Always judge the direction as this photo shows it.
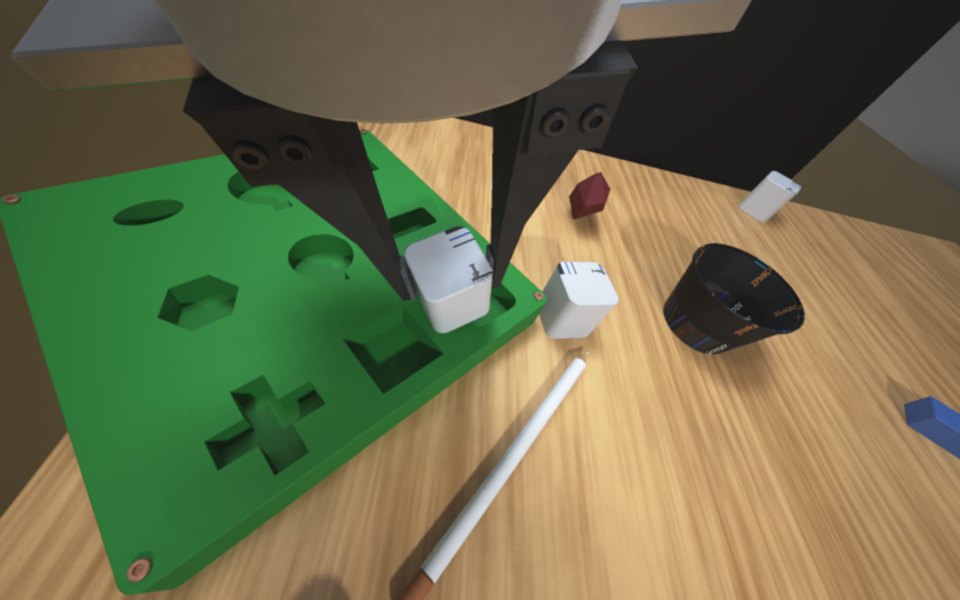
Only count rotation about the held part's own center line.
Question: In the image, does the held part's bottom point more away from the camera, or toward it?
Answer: away

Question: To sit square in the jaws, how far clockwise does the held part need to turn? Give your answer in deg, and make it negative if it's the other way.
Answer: +17
